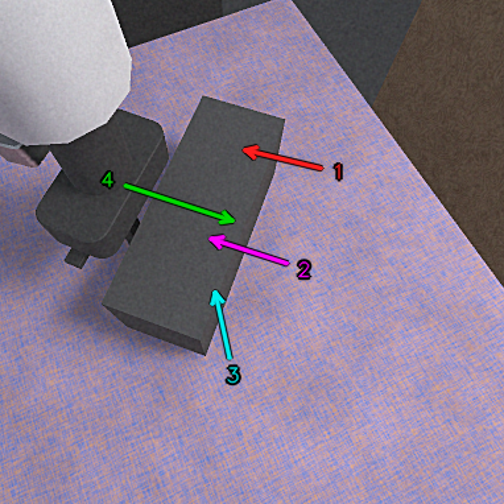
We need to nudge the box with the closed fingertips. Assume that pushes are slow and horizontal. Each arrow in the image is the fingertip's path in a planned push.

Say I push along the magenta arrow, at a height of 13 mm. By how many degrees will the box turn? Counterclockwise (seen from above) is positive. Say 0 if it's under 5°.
0
